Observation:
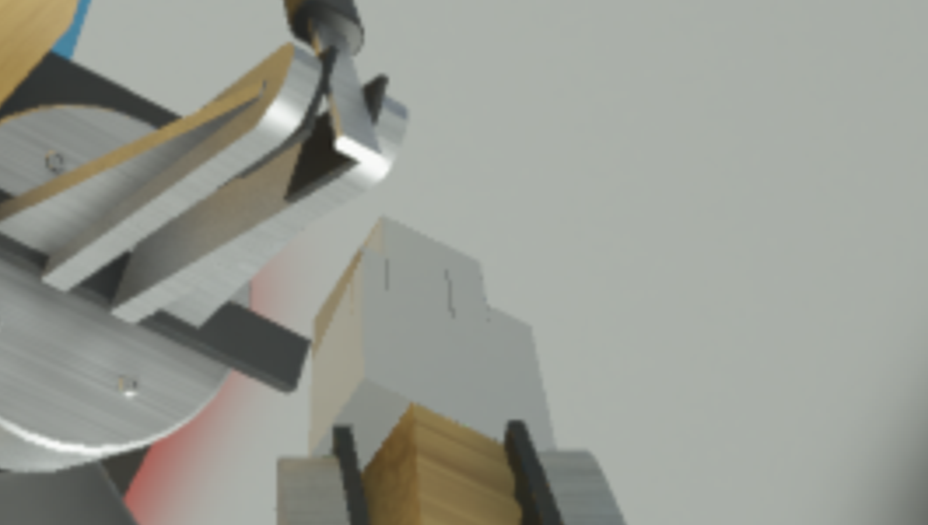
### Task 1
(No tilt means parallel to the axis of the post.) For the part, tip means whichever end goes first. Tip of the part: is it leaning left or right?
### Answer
Right.

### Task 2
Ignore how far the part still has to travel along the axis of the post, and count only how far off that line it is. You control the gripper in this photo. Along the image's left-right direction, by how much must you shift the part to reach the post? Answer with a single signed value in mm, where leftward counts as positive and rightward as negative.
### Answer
+2.9 mm

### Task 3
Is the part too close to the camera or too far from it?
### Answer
Too close

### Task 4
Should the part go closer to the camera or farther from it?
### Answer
Farther

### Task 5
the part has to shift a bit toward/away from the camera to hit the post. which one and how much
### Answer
away, 2.8 mm

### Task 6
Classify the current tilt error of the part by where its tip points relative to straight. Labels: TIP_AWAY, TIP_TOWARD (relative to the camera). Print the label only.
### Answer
TIP_AWAY

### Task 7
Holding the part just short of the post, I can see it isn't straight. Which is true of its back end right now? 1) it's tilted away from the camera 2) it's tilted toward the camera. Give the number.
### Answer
2

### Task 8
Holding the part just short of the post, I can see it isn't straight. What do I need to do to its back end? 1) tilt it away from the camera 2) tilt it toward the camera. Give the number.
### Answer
1

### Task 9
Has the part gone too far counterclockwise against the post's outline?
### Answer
Yes

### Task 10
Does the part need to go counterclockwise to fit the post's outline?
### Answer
No

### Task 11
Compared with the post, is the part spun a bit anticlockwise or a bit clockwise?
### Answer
anticlockwise
